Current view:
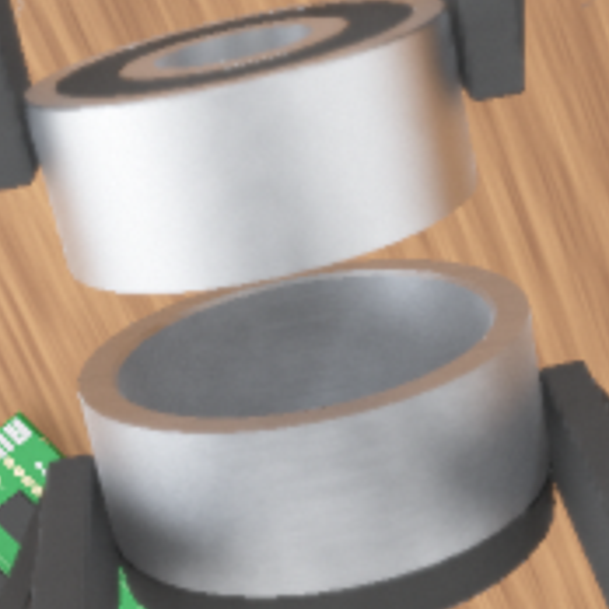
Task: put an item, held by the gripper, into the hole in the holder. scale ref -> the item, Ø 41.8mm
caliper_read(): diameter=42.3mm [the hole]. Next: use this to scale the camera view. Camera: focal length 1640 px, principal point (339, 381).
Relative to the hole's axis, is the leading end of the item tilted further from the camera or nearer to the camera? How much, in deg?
1 degree nearer

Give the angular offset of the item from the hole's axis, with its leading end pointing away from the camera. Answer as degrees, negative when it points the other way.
-1

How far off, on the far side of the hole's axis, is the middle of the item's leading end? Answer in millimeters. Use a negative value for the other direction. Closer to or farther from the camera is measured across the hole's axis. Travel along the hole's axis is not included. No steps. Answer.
-12.9

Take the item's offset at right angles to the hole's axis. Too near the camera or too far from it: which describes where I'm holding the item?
Too near the camera.

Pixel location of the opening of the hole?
(302, 336)

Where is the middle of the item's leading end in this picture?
(272, 217)

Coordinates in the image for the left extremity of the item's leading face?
(69, 262)

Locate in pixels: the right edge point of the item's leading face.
(475, 172)

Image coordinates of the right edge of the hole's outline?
(487, 301)

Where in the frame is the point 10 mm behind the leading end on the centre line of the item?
(250, 120)

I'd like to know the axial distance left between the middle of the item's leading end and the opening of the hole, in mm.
17.7

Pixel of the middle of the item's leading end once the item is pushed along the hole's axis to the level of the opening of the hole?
(303, 378)

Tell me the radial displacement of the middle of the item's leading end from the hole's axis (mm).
12.9
